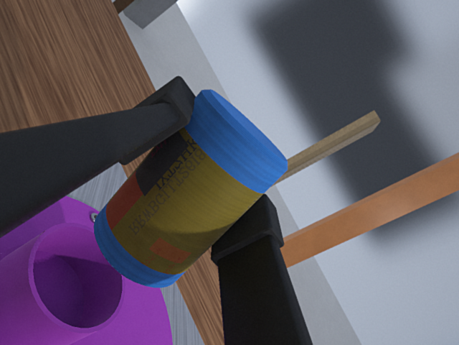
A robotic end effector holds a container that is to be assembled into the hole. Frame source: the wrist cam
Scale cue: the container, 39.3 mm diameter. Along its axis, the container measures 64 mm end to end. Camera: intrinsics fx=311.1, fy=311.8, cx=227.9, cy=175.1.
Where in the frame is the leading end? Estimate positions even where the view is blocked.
[137, 247]
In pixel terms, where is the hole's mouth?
[83, 273]
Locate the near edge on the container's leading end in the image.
[109, 263]
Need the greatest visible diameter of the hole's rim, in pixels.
104 px
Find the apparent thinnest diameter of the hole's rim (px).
85 px
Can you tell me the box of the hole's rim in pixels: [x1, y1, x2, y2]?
[33, 226, 122, 327]
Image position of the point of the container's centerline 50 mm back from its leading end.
[222, 154]
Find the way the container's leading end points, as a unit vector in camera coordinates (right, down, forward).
[-0.67, 0.70, 0.24]
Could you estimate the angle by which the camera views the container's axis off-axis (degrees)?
56 deg
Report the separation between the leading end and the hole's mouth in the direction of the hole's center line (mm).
23.9 mm
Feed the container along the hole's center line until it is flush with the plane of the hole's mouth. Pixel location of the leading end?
[94, 271]
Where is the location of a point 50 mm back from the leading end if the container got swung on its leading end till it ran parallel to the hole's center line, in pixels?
[246, 186]
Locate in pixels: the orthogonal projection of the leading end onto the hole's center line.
[128, 248]
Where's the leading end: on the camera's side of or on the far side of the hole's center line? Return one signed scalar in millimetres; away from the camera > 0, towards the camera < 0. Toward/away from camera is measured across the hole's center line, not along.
+5.1
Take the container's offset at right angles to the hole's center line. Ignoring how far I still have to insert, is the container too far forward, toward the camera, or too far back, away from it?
It's too far back.
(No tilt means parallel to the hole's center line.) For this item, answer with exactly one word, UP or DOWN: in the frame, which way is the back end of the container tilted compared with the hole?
UP
